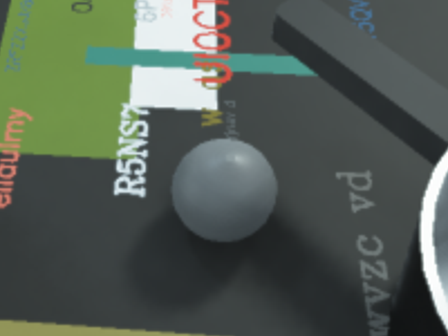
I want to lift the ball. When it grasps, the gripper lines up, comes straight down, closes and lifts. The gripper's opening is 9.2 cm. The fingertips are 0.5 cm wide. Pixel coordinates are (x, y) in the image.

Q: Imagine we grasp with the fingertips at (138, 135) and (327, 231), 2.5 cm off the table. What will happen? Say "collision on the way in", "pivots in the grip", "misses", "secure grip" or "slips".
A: secure grip
